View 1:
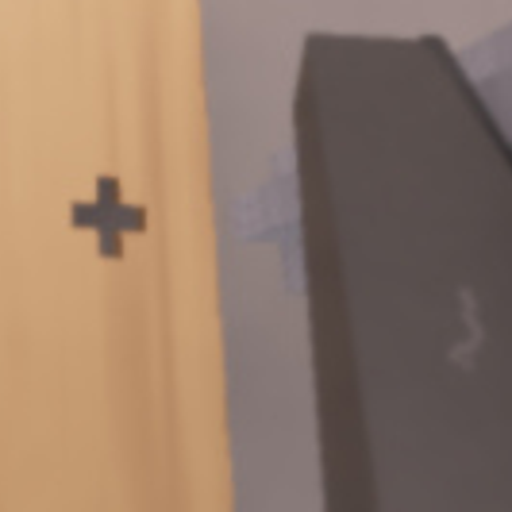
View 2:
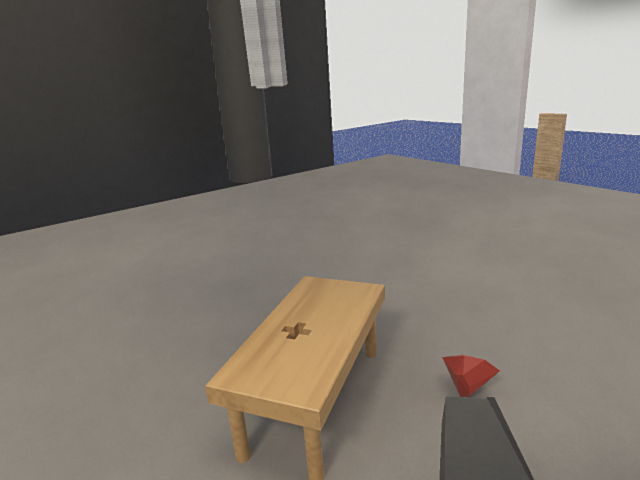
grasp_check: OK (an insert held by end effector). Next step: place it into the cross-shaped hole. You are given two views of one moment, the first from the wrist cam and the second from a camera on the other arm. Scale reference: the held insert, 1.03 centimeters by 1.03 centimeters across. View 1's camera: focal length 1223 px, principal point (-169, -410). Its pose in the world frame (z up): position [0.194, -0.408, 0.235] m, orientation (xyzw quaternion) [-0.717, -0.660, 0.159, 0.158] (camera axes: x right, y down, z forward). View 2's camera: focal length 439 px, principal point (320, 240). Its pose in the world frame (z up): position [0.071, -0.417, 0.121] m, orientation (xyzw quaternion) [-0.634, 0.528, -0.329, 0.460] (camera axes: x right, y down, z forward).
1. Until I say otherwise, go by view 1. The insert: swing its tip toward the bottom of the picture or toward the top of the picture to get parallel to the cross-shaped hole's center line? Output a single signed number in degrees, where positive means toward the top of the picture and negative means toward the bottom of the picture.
6.1

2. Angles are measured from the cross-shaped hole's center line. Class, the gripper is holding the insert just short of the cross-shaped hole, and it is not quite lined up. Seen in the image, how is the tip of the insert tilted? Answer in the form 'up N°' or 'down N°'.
down 6.1°

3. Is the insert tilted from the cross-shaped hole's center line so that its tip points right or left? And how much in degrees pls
Right, 2.1°

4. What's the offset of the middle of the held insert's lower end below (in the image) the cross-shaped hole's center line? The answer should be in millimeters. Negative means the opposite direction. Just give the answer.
-1.4

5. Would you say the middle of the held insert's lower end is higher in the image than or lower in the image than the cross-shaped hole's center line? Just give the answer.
Higher
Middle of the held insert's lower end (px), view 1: (294, 224)
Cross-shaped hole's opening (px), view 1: (109, 217)
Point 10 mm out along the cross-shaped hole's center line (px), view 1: (122, 218)
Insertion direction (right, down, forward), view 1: [0.02, 0.44, 0.90]
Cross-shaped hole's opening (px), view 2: (296, 330)
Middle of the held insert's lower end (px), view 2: (269, 85)
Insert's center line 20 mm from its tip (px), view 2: (260, 8)
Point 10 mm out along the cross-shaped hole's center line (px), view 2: (294, 306)
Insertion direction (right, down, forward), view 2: [0.07, 0.93, 0.36]
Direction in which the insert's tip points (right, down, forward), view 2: [0.06, 0.88, 0.46]
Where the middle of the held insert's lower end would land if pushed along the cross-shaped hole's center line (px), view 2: (294, 332)
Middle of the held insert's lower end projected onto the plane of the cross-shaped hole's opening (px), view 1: (108, 206)

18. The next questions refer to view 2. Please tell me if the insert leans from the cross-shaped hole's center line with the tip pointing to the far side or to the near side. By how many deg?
Far side, 6.5°

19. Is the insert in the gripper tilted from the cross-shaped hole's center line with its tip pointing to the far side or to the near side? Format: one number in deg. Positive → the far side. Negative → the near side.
6.5
